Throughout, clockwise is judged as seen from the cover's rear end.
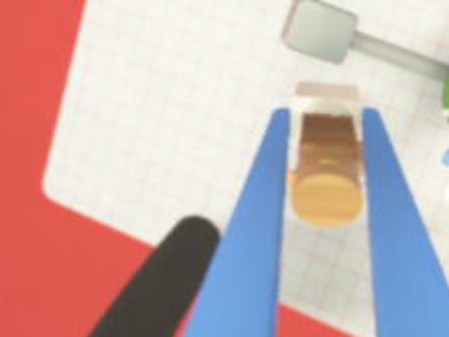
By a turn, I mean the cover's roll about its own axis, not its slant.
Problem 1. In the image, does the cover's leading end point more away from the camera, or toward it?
Away

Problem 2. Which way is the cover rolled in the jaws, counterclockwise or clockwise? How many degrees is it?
Clockwise, 5°

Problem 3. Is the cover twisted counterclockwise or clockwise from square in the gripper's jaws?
Clockwise
